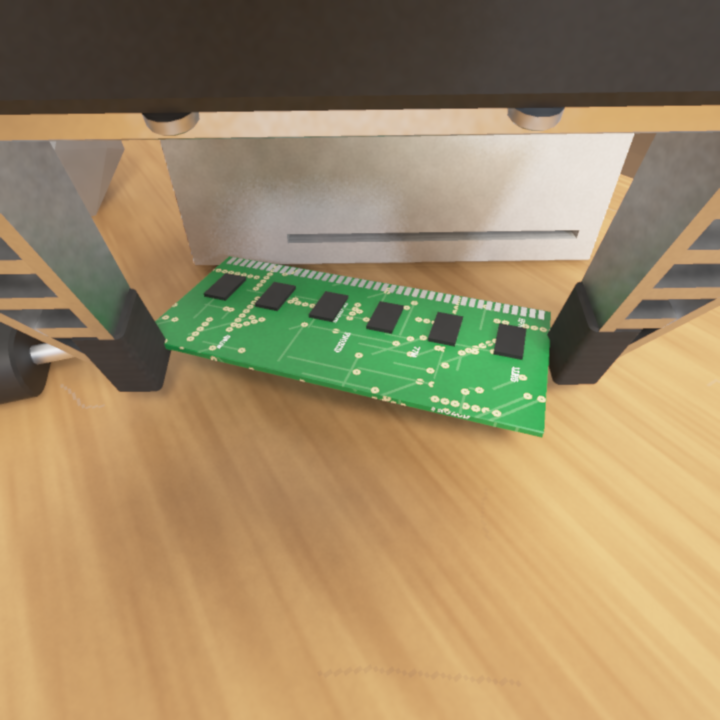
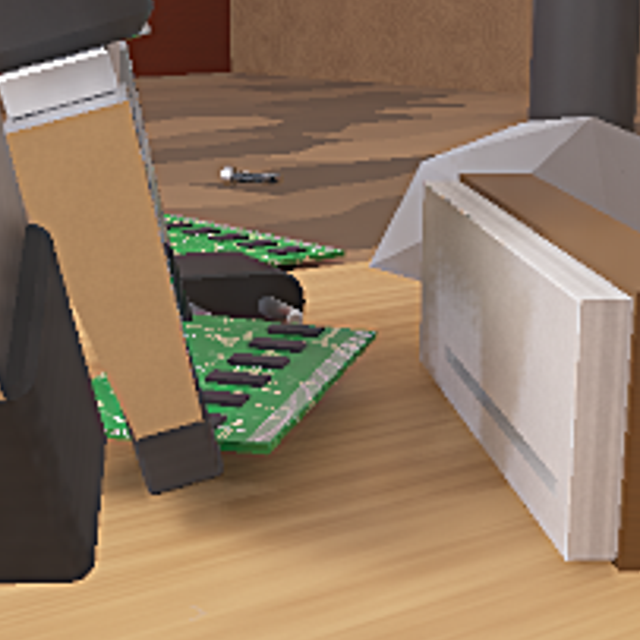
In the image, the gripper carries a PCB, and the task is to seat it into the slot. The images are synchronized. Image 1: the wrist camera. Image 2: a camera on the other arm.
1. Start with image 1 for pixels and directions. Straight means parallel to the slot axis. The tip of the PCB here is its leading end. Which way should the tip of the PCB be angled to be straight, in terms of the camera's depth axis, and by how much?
Toward the camera, 6.0°
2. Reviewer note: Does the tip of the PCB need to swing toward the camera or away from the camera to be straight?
The tip needs to swing 6.0° toward the camera.
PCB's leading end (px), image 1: (376, 283)
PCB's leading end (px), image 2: (330, 384)
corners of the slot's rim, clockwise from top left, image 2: (446, 345), (555, 477), (554, 497), (446, 360)
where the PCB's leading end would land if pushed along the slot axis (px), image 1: (372, 236)
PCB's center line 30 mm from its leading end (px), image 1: (334, 354)
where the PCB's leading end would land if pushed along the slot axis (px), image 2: (472, 381)
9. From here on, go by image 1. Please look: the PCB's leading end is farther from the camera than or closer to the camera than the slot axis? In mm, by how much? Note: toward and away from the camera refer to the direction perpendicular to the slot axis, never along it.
closer, 4.2 mm
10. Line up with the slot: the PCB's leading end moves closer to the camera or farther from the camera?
farther
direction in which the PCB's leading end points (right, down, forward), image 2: [0.98, 0.10, -0.16]
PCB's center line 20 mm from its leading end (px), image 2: (222, 374)
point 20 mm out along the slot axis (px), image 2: (377, 413)
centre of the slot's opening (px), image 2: (493, 410)
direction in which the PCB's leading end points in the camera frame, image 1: [0.32, -0.62, 0.72]
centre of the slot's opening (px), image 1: (433, 236)
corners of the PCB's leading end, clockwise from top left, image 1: (236, 256), (542, 309), (540, 315), (237, 262)
